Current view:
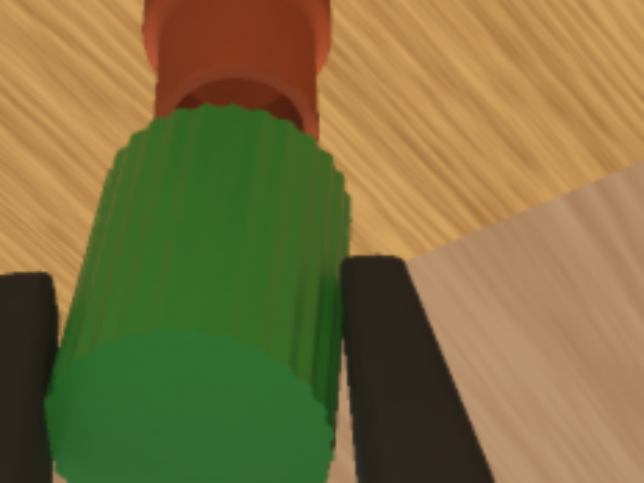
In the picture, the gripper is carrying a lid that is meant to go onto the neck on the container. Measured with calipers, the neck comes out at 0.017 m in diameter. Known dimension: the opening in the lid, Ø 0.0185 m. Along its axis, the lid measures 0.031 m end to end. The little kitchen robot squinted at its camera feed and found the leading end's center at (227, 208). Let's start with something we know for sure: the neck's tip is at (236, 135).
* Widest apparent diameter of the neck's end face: 167 px
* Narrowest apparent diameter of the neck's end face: 135 px
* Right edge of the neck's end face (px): (319, 136)
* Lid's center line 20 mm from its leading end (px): (203, 348)
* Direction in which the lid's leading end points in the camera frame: [0.07, -0.57, 0.82]
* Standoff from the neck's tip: 13.1 mm
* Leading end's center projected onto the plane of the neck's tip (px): (228, 128)
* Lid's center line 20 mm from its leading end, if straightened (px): (224, 351)

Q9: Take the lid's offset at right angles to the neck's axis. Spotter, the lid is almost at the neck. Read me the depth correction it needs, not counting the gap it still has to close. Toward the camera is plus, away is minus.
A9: -0.8 mm

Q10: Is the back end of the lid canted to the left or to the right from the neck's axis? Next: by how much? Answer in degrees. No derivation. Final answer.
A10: 5° left

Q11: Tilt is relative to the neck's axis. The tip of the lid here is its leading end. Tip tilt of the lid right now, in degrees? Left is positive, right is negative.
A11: -5°
